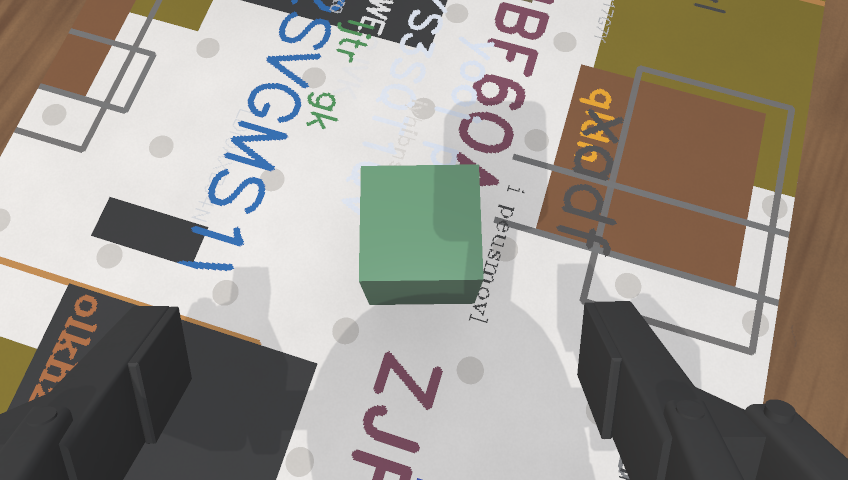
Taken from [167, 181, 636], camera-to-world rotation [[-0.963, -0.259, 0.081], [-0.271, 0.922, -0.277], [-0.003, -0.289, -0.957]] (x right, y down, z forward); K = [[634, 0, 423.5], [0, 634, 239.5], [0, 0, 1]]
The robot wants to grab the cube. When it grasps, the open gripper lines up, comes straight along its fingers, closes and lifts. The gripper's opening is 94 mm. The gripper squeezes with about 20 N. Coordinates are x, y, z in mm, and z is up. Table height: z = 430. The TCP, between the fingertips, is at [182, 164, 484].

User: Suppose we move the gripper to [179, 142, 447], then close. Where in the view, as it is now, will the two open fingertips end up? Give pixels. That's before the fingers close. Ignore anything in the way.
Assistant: [267, 294] and [578, 290]

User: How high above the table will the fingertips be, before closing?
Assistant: 17 mm

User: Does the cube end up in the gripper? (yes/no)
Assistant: yes
